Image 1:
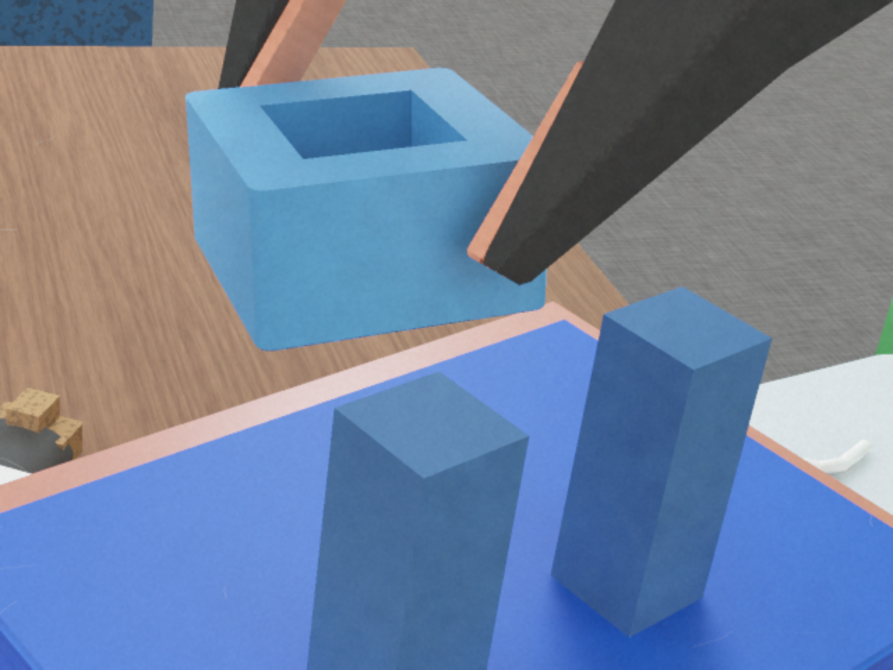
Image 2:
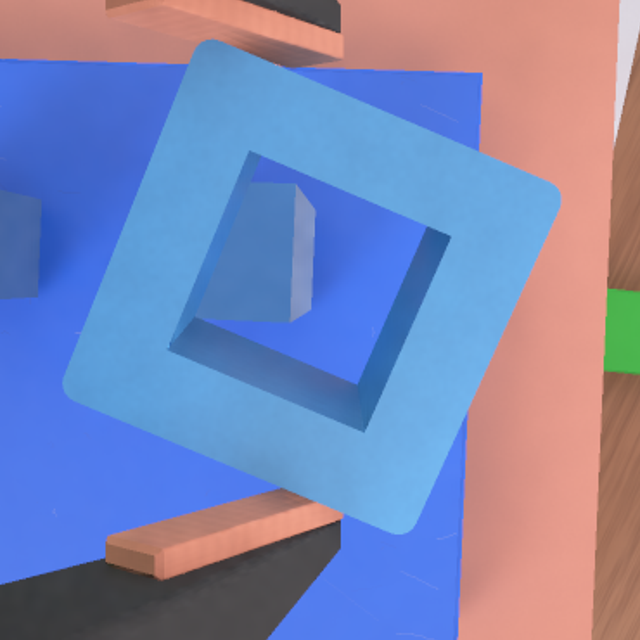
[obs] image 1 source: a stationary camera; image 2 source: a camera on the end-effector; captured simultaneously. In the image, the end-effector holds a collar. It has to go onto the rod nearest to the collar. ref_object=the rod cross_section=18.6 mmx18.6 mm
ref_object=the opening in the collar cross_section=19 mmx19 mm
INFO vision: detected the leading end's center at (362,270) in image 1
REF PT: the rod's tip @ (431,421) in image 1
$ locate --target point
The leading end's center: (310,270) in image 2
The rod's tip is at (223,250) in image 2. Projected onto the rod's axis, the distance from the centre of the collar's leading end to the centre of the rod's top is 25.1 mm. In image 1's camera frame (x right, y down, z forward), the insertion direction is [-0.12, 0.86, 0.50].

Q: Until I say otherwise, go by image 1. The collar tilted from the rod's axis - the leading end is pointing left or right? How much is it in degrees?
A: 6 degrees right

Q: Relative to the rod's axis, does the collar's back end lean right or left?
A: Left

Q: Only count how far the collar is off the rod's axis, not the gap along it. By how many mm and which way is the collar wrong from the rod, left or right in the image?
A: 11.1 mm left

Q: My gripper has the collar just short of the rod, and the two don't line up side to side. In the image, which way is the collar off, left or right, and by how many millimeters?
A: Left, 11.1 mm

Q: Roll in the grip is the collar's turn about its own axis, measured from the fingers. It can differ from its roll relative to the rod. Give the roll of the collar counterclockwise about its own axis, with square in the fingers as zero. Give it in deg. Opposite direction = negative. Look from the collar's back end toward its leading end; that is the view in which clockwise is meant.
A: -23

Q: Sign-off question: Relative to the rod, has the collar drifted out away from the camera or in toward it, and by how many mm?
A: In toward the camera, 7.4 mm

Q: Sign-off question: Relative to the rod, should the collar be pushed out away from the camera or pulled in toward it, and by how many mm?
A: Out away from the camera, 7.4 mm

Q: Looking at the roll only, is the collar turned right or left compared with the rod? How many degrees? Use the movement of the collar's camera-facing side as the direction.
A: 21 degrees left

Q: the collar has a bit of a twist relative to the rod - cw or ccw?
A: cw

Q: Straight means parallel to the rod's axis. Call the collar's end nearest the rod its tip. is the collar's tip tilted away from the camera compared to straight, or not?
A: no
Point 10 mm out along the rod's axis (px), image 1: (441,357)
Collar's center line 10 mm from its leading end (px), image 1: (361,193)
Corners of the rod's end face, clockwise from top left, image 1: (334,407), (439,371), (529,435), (423,478)
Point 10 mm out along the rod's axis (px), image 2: (211,248)
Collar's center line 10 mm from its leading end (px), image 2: (309,281)
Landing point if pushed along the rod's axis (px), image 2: (321,271)
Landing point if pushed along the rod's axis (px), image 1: (343,442)
